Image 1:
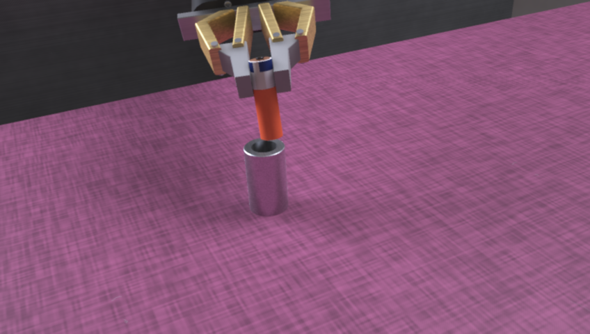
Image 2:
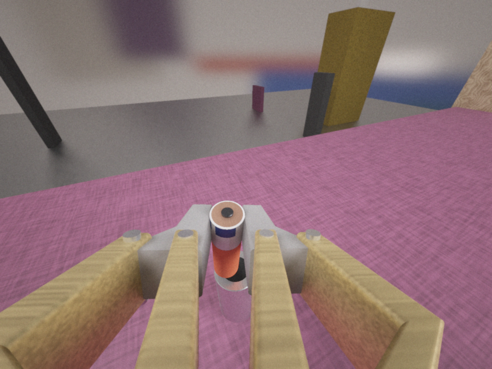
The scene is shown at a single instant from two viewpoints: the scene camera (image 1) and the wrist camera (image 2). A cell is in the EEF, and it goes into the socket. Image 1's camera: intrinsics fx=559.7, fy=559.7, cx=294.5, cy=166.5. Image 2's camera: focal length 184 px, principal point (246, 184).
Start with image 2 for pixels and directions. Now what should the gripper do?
Tilt the cell's top 3° left and 9° away from the camera, pivoting on its tip. Move the cell 6 mm right. Then guide it straight in.

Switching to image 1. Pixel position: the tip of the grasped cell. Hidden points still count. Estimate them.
(271, 137)

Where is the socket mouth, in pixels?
(264, 146)

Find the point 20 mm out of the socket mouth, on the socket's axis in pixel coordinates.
(261, 117)

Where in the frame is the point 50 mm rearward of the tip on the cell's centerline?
(259, 59)

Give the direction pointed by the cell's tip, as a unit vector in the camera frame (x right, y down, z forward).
[0.13, 0.93, 0.35]

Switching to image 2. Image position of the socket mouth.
(235, 268)

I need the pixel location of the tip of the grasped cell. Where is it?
(226, 265)

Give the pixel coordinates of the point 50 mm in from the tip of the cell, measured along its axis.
(227, 213)

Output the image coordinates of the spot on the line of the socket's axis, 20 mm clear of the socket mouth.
(234, 248)

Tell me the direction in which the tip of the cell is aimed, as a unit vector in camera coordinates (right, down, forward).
[-0.08, 0.72, 0.69]

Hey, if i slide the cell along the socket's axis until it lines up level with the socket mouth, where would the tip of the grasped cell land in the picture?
(226, 270)

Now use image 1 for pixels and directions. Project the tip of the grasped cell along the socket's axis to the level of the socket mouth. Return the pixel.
(272, 145)
